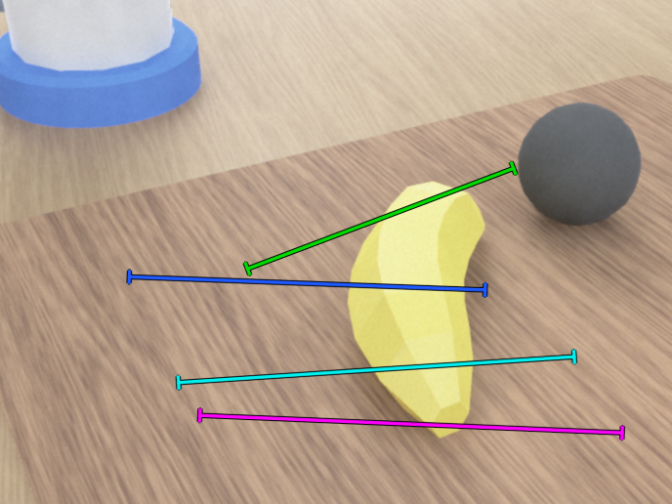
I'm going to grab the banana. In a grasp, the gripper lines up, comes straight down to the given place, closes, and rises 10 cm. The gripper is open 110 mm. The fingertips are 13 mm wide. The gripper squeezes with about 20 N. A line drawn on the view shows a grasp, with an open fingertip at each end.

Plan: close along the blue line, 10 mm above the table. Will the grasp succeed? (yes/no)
yes
